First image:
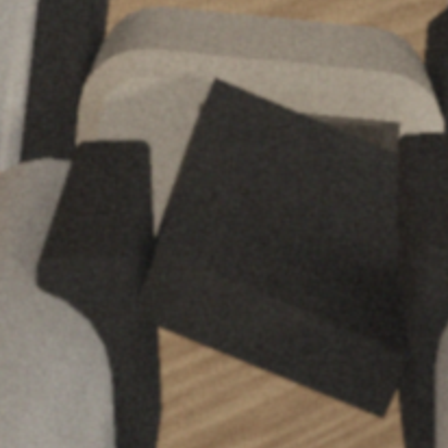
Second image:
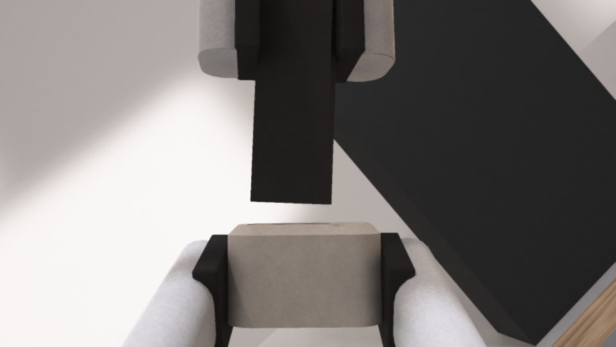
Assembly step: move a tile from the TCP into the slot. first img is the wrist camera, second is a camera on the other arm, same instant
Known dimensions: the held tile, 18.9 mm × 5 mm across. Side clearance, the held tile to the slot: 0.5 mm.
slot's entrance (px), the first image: (297,142)
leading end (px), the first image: (295,138)
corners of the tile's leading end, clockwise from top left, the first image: (215,76), (396,153), (375,198), (194,123)
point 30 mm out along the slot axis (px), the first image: (301,244)
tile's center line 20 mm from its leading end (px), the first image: (287,201)
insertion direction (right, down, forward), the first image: [-0.05, -0.19, 0.98]
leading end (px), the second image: (290,203)
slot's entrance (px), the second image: (289,223)
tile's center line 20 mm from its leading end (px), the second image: (293,120)
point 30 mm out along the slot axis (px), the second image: (288,101)
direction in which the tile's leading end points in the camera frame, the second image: [-0.04, 1.00, -0.07]
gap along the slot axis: 5 mm
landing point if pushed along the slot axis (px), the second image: (290,224)
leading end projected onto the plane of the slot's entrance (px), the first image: (295,124)
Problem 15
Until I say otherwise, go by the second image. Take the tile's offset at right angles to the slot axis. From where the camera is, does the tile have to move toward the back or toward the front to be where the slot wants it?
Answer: back
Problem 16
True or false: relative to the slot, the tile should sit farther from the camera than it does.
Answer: True
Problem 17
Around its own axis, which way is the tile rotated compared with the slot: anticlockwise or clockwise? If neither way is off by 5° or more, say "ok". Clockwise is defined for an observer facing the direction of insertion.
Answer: clockwise
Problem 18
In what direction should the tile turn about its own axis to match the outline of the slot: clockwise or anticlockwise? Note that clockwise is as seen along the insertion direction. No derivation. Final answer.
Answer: anticlockwise
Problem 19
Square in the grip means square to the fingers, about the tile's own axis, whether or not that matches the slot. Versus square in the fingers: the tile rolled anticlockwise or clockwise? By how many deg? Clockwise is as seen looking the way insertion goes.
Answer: 24° clockwise
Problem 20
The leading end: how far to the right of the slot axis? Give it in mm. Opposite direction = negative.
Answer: 0
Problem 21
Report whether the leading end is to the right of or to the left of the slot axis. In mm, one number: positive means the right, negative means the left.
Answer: 0
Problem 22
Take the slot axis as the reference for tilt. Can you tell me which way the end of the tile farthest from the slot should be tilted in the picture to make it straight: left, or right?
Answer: Left
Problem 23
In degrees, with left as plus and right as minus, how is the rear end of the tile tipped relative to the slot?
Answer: -3°
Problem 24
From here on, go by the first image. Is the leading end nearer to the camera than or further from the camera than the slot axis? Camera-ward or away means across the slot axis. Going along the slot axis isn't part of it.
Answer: nearer
